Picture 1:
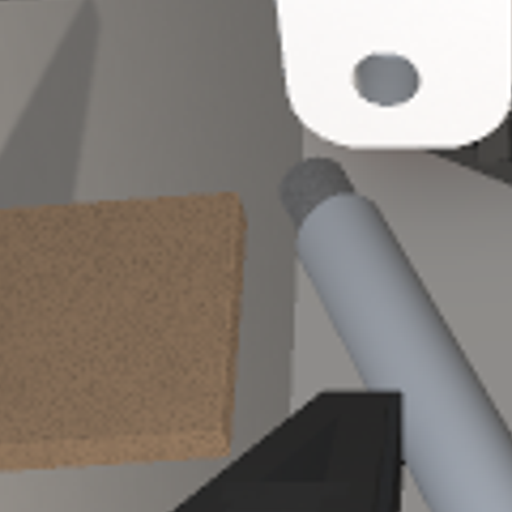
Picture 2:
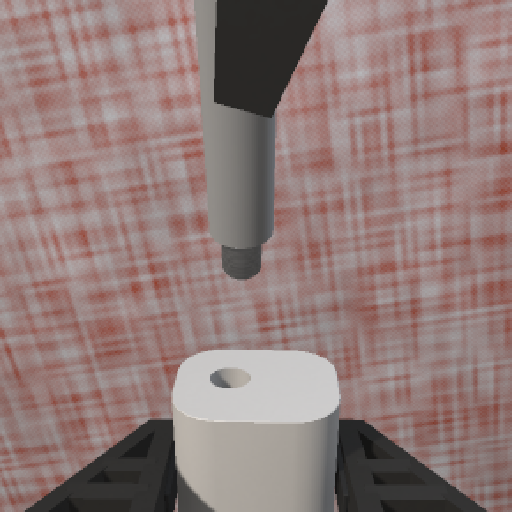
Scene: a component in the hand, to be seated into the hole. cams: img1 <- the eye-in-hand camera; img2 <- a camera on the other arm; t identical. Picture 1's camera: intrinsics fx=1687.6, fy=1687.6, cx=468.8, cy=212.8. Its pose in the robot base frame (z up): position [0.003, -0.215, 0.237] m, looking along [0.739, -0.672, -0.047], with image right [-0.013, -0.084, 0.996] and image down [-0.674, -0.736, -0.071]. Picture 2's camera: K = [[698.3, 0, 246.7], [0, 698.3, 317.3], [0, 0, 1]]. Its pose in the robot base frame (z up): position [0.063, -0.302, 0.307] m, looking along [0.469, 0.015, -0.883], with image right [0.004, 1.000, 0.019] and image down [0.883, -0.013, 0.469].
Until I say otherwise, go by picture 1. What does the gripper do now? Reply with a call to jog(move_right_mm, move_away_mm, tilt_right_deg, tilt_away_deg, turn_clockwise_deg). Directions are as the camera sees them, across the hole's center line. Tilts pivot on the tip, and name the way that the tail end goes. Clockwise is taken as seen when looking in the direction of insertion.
jog(5.0, 0.8, -24, 5, 0)
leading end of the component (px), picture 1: (311, 183)
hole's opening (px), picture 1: (386, 79)
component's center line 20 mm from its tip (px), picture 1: (404, 352)
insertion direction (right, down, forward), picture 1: [0.03, -0.68, 0.74]
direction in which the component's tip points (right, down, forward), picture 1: [-0.39, -0.60, 0.69]
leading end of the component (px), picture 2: (241, 266)
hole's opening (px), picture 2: (230, 377)
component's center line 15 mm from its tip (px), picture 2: (240, 181)
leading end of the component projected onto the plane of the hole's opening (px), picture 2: (242, 361)
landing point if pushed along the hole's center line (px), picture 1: (328, 65)

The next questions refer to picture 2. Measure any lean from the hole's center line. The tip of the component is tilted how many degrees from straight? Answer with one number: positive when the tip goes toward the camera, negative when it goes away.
-24.7°

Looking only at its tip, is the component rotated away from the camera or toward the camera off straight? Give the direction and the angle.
Away from the camera, 24.7°
